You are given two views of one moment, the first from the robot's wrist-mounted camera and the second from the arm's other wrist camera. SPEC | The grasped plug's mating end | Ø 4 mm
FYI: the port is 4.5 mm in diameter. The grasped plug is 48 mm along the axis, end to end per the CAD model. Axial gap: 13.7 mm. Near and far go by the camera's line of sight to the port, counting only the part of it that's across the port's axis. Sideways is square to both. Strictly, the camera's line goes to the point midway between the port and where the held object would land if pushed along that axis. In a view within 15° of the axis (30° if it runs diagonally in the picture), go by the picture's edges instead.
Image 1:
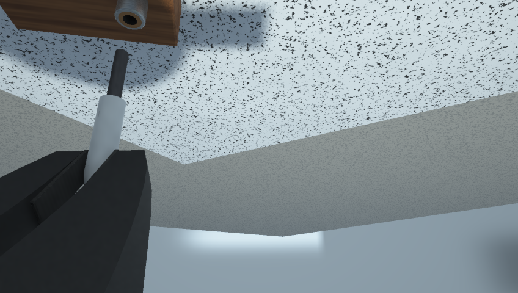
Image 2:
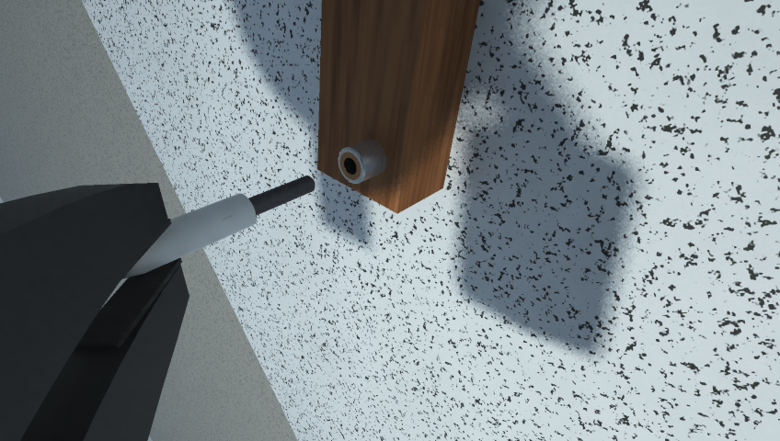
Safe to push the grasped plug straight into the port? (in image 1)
Yes. It's lined up and straight, so slide it straight in.

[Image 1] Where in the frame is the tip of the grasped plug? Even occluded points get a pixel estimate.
[122, 51]

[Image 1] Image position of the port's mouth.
[130, 20]

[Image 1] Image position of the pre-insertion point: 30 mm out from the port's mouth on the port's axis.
[115, 97]

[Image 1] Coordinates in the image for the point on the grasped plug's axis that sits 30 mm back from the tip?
[105, 138]

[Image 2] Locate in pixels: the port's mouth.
[350, 166]

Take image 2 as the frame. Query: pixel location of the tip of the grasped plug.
[311, 182]

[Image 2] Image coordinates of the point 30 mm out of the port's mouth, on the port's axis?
[250, 206]

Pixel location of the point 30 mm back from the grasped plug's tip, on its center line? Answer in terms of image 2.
[191, 231]

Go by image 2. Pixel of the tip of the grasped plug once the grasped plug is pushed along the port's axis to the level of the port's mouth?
[352, 165]

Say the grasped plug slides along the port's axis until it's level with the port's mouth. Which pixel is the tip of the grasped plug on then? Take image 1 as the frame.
[128, 18]
